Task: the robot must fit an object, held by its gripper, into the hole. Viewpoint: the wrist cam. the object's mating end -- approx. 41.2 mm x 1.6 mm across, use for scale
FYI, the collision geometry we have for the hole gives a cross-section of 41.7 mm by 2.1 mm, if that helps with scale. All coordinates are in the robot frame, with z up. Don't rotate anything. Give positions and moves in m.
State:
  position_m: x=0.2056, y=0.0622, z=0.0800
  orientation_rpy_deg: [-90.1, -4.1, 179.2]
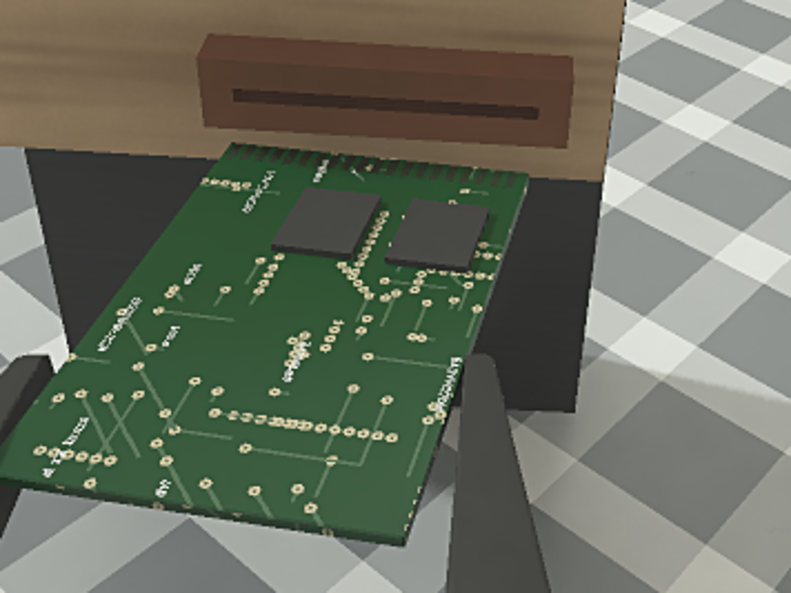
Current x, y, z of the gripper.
x=0.2056, y=0.0622, z=0.0800
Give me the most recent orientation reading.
[-90.1, -4.1, 179.2]
